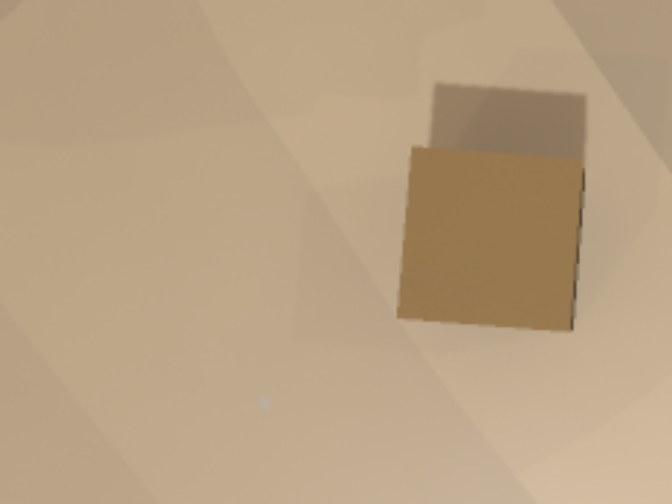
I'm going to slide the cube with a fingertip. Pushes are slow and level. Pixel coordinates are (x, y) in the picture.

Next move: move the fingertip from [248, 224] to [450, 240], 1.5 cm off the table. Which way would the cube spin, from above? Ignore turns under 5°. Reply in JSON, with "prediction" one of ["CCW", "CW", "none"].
{"prediction": "none"}
